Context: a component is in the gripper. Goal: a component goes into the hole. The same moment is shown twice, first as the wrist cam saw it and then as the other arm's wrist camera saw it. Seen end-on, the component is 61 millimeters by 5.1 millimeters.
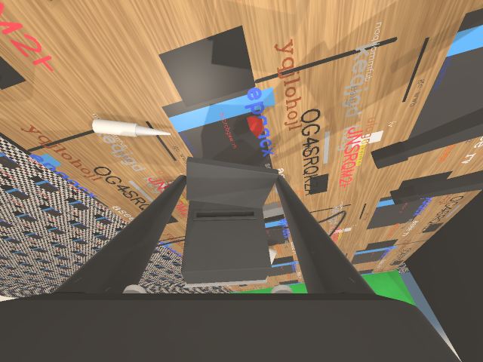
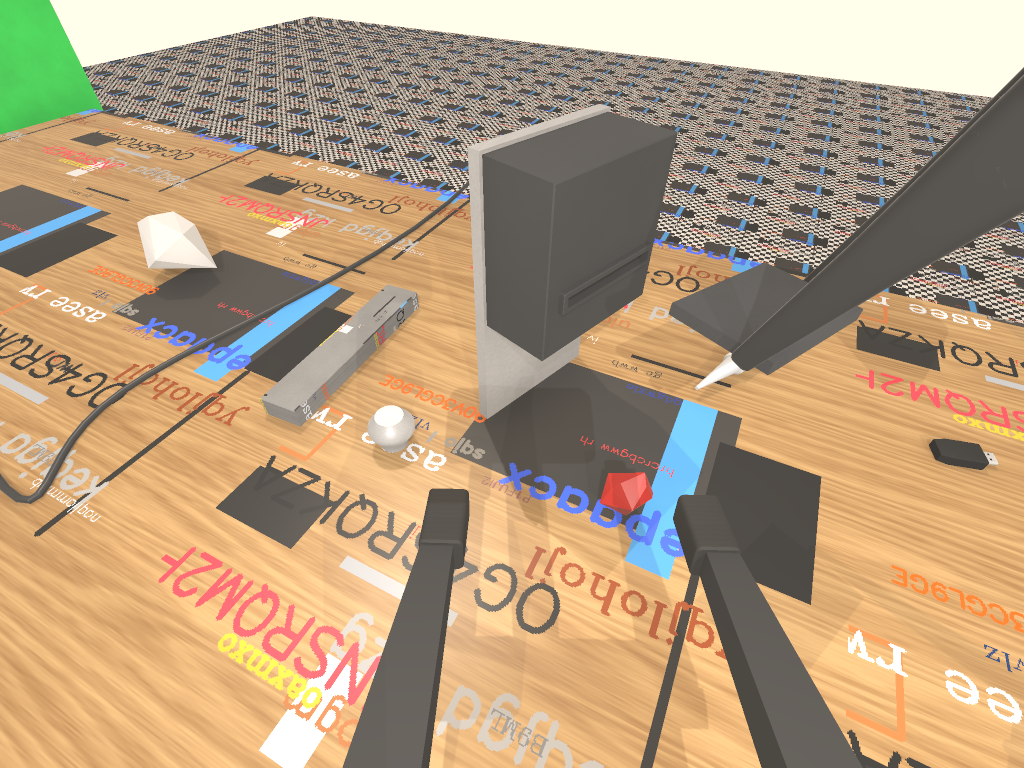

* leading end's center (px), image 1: [225, 201]
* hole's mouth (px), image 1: [225, 214]
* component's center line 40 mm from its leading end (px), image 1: [233, 168]
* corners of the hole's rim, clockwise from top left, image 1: [196, 212], [253, 211], [254, 216], [195, 217]
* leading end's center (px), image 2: [719, 286]
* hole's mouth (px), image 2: [610, 277]
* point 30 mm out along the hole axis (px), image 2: [664, 304]
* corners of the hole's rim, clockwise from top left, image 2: [568, 298], [649, 249], [647, 259], [567, 308]
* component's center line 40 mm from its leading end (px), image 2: [812, 336]
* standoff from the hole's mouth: 50.9 mm
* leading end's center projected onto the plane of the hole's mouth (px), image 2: [617, 240]
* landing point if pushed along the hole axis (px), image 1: [225, 230]

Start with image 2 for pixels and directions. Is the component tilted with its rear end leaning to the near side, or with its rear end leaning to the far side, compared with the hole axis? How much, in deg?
near side, 6.6°

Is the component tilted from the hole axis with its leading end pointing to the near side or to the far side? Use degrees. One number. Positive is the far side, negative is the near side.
6.6

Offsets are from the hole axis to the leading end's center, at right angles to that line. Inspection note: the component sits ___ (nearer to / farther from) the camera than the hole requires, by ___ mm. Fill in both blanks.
Nearer to, 10.1 mm

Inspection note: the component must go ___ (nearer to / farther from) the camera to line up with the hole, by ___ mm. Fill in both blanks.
Farther from, 10.1 mm

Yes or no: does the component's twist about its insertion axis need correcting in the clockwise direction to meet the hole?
No

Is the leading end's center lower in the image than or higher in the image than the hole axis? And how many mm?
higher, 15.9 mm

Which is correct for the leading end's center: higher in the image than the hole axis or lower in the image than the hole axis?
higher

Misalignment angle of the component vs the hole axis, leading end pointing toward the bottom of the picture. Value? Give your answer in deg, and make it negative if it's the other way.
-4.1
